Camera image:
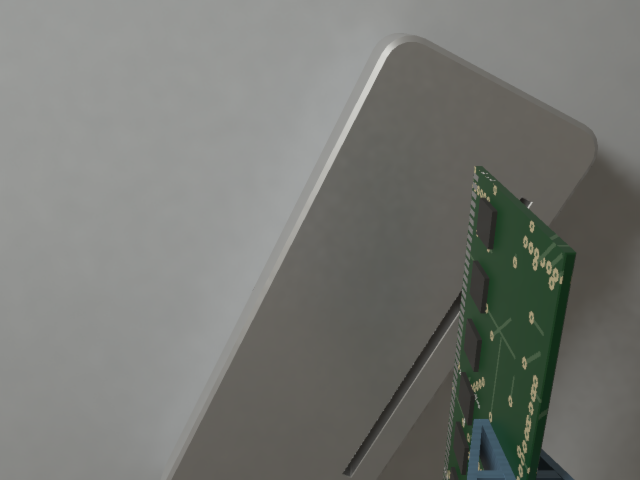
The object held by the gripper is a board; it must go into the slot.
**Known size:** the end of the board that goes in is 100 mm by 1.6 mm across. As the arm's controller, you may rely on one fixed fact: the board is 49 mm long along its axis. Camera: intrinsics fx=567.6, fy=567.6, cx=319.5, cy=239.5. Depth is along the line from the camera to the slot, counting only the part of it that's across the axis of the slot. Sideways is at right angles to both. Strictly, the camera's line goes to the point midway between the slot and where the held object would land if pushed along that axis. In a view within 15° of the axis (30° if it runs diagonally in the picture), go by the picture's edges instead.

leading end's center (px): (457, 361)
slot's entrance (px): (427, 352)
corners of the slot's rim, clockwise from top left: (518, 202), (528, 207), (352, 474), (344, 471)
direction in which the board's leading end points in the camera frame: [0.00, -0.37, 0.93]
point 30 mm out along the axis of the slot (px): (449, 421)
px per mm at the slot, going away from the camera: 3.0

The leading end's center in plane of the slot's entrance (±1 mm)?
no
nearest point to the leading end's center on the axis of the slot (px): (440, 391)
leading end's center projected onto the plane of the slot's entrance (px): (442, 324)
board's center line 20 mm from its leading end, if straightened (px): (478, 414)

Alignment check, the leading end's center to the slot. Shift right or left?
left

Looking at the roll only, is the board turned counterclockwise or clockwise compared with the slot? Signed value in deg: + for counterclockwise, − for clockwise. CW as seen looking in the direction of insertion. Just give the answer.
26

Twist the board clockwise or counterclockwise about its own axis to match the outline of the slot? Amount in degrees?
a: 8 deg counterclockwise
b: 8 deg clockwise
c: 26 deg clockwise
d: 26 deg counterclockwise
c

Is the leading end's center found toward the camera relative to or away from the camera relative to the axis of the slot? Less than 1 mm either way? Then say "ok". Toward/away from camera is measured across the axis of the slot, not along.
toward

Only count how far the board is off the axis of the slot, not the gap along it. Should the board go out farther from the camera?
Yes
